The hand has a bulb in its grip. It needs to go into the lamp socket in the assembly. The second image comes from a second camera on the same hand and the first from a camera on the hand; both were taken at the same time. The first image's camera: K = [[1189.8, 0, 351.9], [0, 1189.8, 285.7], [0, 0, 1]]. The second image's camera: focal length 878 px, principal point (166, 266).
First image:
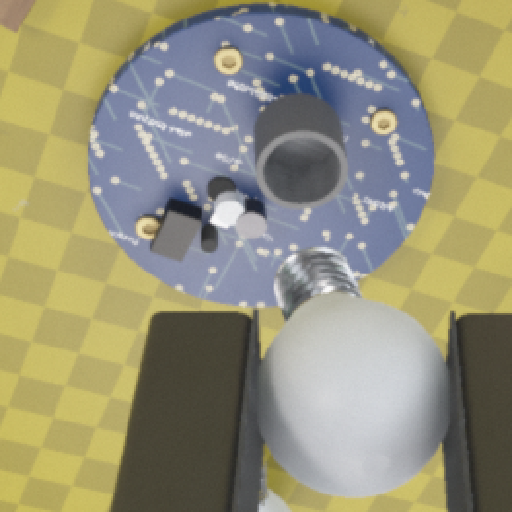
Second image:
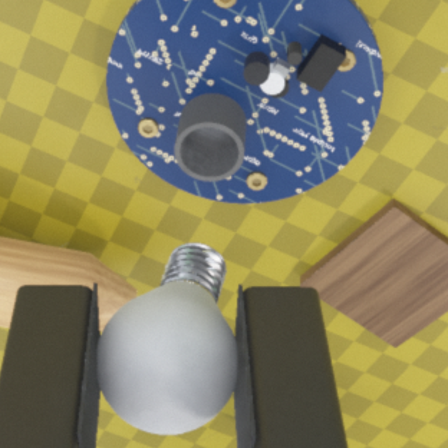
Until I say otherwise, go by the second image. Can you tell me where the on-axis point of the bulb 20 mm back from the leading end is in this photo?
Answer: (176, 333)
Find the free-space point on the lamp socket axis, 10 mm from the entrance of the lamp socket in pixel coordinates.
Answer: (205, 177)
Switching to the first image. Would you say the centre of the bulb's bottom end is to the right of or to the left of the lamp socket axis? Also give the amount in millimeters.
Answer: 0.2 mm left
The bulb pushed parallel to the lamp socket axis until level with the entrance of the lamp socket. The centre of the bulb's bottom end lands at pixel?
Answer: (299, 153)
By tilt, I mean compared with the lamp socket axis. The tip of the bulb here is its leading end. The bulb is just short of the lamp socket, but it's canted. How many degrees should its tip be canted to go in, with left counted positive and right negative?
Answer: -7.4°
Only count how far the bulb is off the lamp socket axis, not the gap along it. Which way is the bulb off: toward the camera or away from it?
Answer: Toward the camera, 3.7 mm.
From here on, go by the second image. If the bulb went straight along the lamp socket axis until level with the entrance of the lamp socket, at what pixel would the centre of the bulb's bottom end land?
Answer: (210, 166)
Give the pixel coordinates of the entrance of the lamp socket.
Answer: (209, 152)
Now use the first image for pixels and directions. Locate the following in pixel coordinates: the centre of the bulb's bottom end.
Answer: (312, 277)
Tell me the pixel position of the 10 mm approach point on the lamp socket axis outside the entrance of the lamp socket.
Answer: (305, 203)
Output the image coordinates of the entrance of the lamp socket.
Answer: (302, 171)
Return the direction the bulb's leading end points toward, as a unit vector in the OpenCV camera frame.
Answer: [-0.22, -0.58, 0.78]
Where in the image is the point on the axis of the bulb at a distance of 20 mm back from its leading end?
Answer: (341, 362)
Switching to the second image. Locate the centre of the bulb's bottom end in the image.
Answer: (198, 263)
